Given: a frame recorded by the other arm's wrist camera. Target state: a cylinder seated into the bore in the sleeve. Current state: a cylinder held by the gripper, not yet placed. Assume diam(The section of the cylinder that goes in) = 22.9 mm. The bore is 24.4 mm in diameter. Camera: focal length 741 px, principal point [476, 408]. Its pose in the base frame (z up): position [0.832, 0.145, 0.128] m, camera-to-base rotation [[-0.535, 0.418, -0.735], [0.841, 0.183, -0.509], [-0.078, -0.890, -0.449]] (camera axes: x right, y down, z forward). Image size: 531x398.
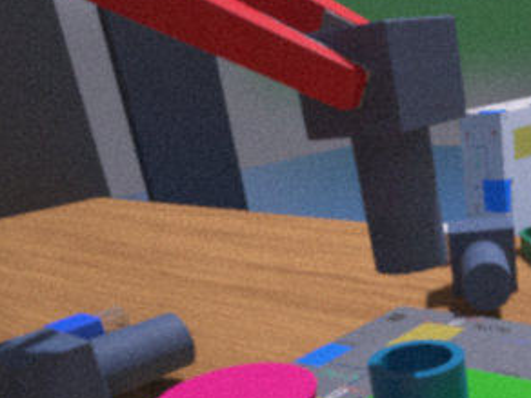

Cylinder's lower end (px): [411, 264]
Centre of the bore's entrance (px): [416, 357]
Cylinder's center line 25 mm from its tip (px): [398, 182]
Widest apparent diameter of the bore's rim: 74 px
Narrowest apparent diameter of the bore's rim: 28 px
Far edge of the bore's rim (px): [414, 344]
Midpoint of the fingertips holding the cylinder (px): [395, 84]
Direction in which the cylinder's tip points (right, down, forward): [0.13, 0.89, 0.43]
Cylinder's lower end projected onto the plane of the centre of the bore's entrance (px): [422, 354]
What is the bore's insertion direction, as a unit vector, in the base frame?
[0.00, 0.00, -1.00]
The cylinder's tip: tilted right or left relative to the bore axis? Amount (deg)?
2.7 degrees right
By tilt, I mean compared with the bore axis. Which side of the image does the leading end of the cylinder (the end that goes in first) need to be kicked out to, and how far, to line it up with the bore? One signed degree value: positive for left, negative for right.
2.7°
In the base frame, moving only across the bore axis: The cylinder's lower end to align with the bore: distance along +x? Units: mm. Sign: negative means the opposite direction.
3.1
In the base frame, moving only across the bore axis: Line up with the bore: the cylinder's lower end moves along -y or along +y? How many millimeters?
0.4 mm -y
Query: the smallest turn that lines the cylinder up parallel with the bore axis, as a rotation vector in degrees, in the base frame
[-3, -1, 0]
